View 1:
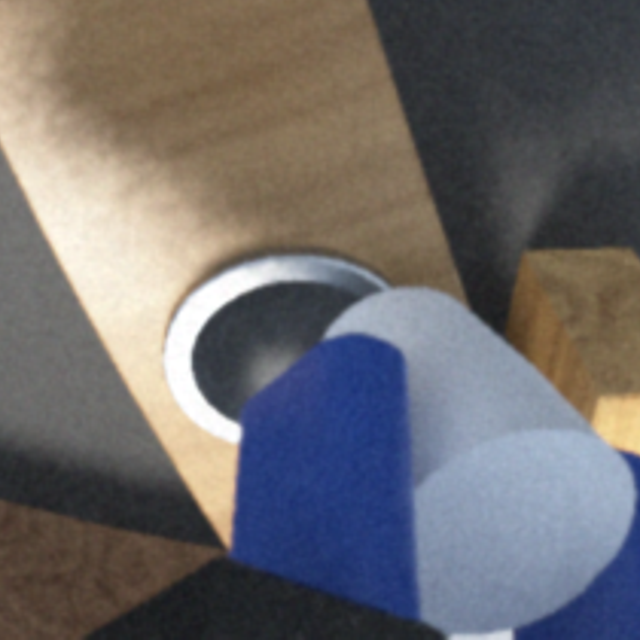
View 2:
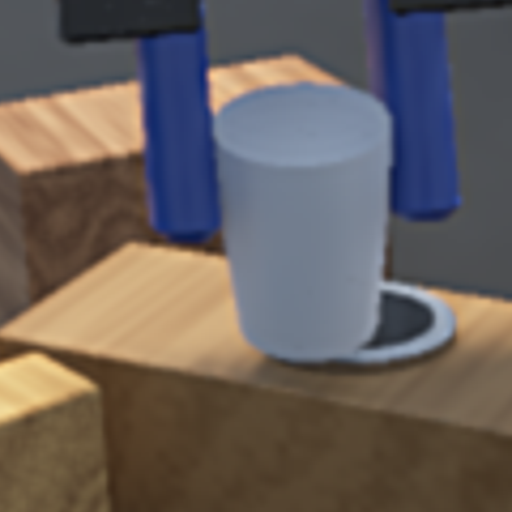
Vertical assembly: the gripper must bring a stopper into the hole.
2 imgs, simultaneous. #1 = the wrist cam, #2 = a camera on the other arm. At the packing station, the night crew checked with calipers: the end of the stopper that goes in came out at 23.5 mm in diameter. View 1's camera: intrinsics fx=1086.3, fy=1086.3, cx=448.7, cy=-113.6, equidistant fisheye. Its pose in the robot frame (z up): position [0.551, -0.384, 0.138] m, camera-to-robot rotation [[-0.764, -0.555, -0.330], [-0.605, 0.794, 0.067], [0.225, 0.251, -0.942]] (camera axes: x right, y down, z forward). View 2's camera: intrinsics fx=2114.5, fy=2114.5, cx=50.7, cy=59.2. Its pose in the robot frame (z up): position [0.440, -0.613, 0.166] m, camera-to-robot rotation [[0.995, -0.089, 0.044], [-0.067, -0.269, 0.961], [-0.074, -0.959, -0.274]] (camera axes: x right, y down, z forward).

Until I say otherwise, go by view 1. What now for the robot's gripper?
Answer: Swing the stopper's back end 8° left and 6° away from the camera, pivoting on its leading end. Shift the stopper 11.9 mm left. Then guide it straight in.
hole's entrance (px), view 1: (291, 362)
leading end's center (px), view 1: (398, 363)
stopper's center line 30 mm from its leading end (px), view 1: (499, 520)
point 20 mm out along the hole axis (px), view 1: (313, 481)
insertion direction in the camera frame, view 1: [-0.22, -0.25, 0.94]
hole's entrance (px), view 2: (355, 318)
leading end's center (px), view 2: (307, 321)
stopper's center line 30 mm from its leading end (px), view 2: (301, 141)
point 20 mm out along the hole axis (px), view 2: (350, 192)
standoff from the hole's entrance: 3.8 mm
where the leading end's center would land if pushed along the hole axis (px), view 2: (308, 345)
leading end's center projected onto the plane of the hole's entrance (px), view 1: (392, 343)

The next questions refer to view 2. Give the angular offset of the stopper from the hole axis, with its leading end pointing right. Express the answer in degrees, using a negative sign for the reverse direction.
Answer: -1
